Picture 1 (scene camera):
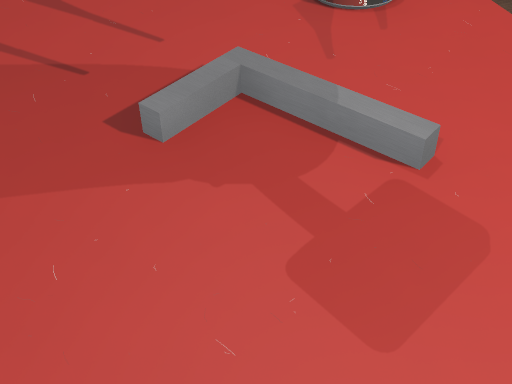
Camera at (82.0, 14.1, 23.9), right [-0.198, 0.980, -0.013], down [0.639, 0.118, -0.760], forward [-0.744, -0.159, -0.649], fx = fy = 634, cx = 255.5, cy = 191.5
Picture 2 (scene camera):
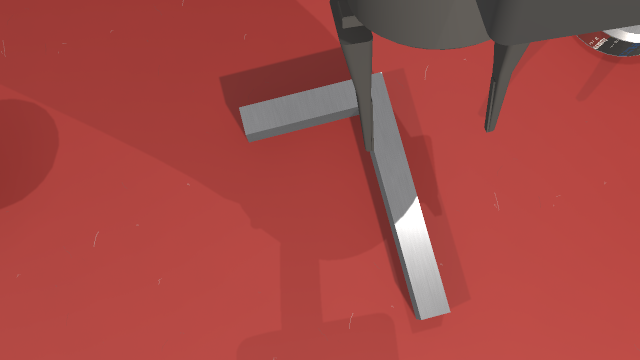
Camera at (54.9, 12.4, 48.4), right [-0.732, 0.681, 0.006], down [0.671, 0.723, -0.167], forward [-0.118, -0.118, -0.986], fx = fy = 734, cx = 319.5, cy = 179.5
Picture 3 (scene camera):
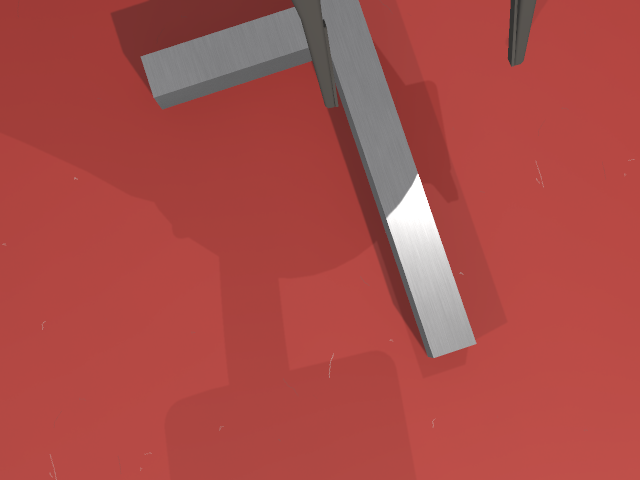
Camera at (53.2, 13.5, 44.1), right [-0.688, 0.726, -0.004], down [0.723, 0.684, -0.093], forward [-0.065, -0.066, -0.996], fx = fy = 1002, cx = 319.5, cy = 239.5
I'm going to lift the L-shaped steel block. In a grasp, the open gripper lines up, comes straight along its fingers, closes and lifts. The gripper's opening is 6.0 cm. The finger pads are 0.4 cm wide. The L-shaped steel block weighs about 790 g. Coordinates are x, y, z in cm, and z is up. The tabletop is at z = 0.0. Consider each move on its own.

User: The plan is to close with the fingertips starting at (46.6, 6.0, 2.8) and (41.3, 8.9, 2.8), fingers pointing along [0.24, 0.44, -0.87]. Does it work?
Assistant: No

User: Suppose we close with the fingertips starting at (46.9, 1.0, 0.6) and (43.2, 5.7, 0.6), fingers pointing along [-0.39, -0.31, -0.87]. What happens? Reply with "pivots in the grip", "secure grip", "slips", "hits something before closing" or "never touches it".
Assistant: hits something before closing

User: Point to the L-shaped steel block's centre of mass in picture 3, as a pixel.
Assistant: (340, 135)
